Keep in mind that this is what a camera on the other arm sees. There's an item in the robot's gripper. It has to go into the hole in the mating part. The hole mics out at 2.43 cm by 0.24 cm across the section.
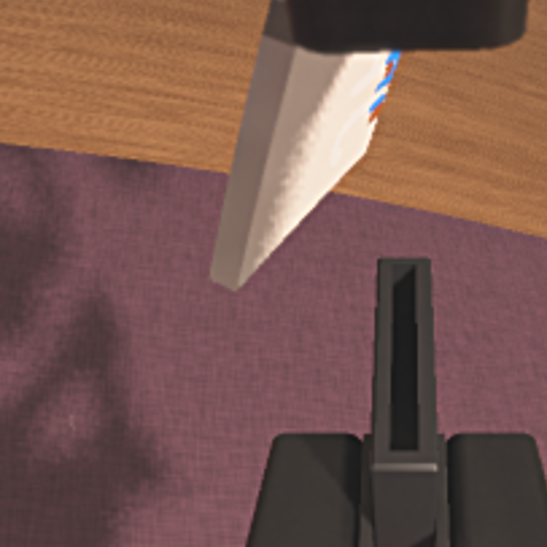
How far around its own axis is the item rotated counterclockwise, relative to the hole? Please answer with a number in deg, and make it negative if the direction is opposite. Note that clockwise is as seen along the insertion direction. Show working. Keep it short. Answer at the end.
Across its leading end, its midline runs from (286, 201) to (309, 212)
Matched to the hole, that would run from (284, 203) to (311, 209)
So it's rolled about 19° clockwise
=> -19
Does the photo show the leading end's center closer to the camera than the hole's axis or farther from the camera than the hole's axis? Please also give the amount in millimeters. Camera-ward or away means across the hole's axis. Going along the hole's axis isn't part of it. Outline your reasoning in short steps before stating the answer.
Leading end at (297, 206), hole at (404, 346)
Gap along the axis ≈ 16.4 mm
Pushed straight in, it lands at (314, 354)
Its miss has a component of 2.6 px closer to the camera
Scale that way ≈ 7.67 px/mm
Offset = 2.6 / 7.67 = 0.3 mm
=> 0.3 mm closer
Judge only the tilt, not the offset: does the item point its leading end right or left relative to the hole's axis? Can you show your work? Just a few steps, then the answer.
Leading end at (297, 206)
10 mm back along its center line: (330, 94)
If it were straight, that would be at (286, 91)
The difference has a component of 44.4 px right
At about 14.33 px/mm, that's 44.4 / 14.33 = 3.1 mm
Its rear end leans asin(3.1 / 10) = 18° that way, so its leading end points left
=> Left
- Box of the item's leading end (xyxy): [208, 144, 364, 293]
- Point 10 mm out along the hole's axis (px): (404, 261)
